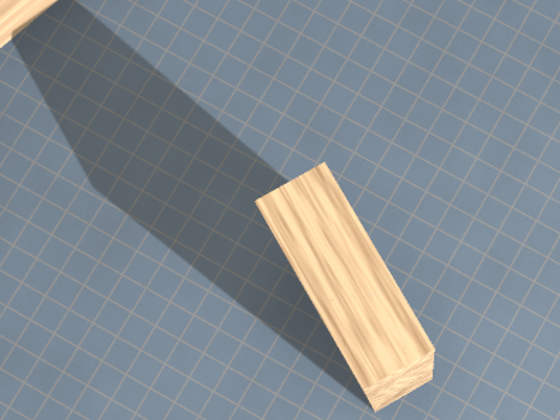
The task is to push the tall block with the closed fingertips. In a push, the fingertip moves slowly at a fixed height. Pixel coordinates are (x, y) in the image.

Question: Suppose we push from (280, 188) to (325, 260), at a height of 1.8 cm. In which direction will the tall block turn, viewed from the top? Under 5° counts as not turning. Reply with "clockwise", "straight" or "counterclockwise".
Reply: straight
